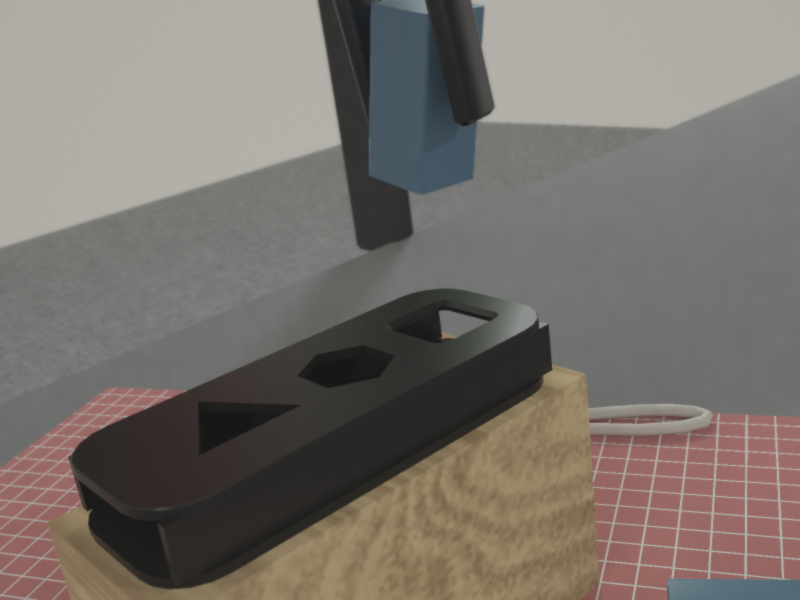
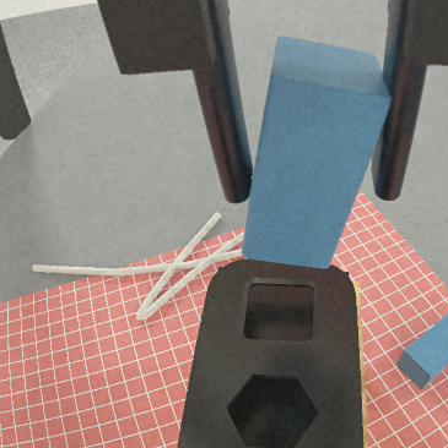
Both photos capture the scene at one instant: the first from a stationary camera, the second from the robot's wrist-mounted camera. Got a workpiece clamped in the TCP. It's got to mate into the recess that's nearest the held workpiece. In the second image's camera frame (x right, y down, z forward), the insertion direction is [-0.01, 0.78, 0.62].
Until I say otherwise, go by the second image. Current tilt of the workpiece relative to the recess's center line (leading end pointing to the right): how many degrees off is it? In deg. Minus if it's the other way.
-11

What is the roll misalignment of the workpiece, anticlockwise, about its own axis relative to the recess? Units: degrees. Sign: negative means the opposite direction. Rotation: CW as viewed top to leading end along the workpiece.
1

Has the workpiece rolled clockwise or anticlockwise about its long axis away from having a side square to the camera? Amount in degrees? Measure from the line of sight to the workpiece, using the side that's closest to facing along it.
anticlockwise, 9°

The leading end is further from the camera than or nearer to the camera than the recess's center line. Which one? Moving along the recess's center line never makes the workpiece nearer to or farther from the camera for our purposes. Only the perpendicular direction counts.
nearer

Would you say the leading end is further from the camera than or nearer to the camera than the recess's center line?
nearer
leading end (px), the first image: [421, 176]
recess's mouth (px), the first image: [441, 320]
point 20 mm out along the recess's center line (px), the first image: [434, 261]
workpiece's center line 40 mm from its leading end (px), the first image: [426, 39]
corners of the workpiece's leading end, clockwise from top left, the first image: [366, 174], [421, 158], [476, 178], [421, 195]
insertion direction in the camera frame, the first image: [0.13, 0.93, 0.34]
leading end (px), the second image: [287, 231]
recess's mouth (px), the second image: [279, 309]
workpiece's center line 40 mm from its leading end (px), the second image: [320, 102]
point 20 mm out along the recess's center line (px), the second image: [277, 278]
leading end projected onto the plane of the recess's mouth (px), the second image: [289, 320]
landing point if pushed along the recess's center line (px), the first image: [439, 327]
